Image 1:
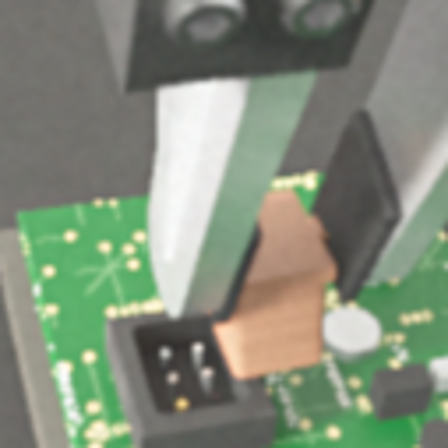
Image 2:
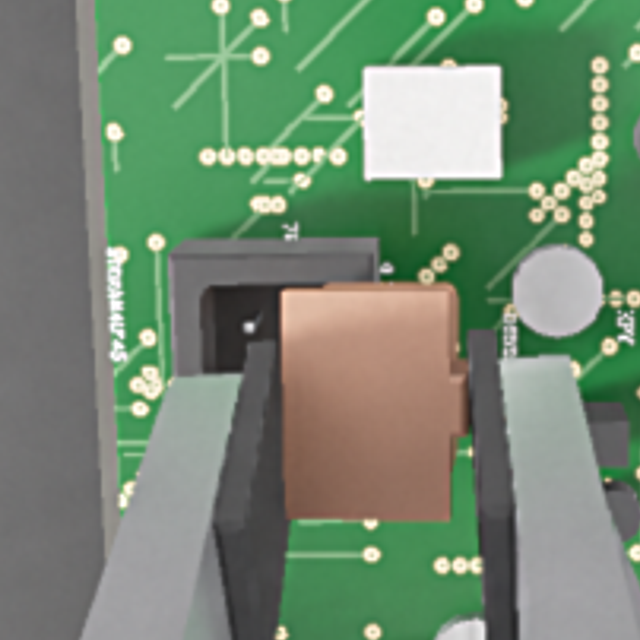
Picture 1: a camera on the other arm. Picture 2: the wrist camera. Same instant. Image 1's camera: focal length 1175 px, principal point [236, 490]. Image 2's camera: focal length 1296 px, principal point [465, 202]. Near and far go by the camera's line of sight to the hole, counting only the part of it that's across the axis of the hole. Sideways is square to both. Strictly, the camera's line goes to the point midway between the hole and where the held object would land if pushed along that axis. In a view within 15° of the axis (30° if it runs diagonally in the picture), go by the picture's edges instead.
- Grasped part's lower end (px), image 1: [264, 334]
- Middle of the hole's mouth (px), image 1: [189, 362]
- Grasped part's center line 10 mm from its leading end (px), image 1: [264, 267]
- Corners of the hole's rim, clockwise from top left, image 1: [129, 326], [219, 312], [252, 400], [156, 416]
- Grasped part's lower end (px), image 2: [389, 372]
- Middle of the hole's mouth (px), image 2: [273, 373]
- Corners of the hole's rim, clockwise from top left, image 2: [198, 284], [343, 283], [347, 461], [205, 462]
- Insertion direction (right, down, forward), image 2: [0.00, -0.15, 0.99]
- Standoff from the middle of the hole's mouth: 2.1 mm
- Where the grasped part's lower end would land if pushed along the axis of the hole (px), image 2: [390, 364]
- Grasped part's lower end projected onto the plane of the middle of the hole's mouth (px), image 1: [262, 346]
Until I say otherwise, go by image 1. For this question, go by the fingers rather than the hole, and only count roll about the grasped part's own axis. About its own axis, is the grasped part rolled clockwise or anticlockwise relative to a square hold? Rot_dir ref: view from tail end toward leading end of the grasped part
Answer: Clockwise
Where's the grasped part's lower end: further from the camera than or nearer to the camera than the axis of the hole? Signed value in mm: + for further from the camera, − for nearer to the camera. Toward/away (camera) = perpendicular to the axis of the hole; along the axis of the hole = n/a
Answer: 3.7
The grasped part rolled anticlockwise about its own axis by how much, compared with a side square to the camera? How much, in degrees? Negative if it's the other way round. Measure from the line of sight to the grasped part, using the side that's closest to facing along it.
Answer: 17
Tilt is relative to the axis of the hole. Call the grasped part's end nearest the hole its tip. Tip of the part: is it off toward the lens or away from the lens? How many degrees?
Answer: Toward the lens, 6°
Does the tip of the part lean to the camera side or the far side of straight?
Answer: It leans to the camera side, by 6°.
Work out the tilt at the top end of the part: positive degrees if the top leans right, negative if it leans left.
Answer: -5°
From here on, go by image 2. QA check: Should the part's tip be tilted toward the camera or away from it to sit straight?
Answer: The tip should be tilted 6° toward the camera.
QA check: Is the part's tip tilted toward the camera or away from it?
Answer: The tip is tilted 6° away from the camera.
